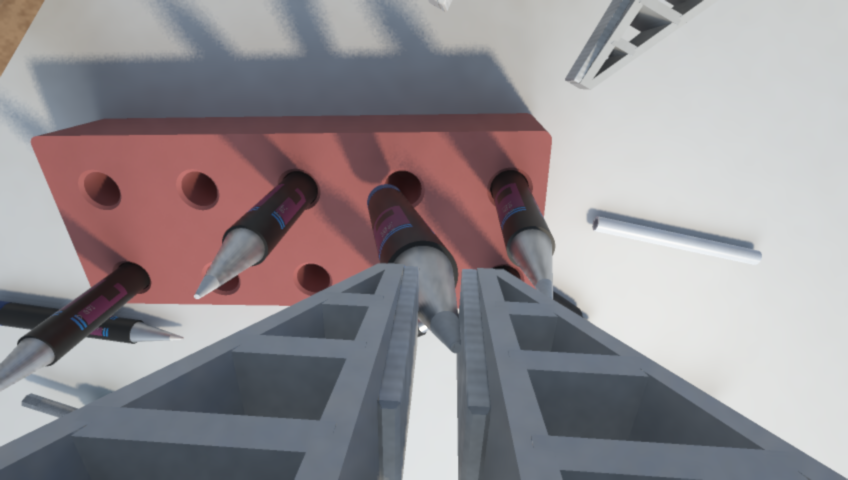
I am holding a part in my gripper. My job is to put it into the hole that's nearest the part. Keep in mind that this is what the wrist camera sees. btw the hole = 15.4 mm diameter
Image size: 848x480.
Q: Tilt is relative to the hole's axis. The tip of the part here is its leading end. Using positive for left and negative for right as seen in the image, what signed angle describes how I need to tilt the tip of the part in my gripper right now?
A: -8°

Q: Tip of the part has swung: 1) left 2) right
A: 1

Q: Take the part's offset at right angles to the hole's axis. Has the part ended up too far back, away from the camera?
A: Yes

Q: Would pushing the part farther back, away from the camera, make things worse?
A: Yes

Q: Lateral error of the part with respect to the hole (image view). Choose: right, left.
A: Left

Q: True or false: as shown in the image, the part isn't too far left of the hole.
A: False

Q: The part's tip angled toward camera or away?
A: away

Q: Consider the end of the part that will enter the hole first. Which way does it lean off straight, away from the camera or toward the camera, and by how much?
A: Away from the camera, 15°

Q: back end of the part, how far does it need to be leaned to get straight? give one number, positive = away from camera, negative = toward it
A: +15°
